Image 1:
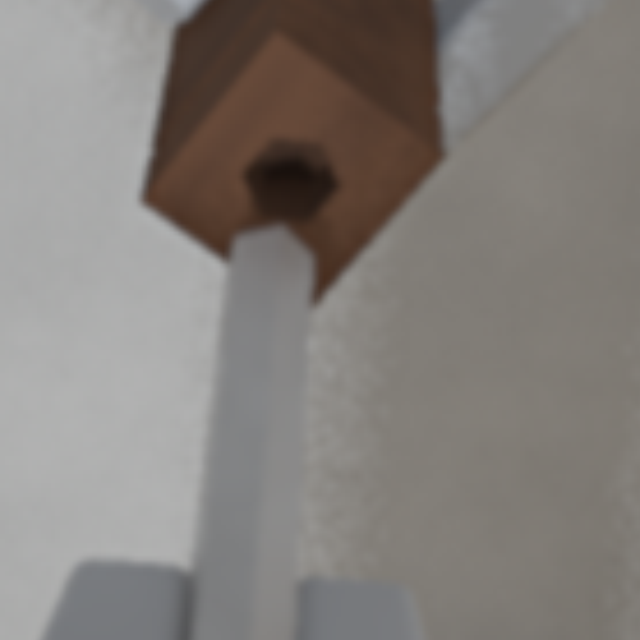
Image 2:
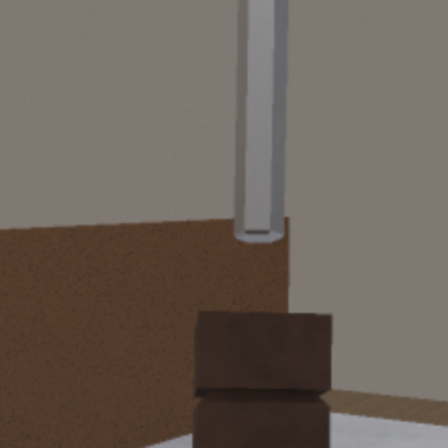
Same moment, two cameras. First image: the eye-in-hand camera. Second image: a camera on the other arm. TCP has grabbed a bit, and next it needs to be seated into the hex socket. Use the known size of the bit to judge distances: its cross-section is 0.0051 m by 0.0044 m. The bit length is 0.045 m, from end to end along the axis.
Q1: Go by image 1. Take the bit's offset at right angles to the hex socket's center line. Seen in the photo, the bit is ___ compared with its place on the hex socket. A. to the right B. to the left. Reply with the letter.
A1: B
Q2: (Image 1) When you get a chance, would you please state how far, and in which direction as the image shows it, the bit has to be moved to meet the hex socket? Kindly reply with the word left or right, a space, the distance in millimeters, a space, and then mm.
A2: right 0.9 mm
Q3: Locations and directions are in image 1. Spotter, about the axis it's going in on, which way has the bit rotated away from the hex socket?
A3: Counterclockwise
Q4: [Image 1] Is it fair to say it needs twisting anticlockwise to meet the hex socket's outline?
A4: No
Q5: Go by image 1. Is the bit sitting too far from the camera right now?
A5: Yes
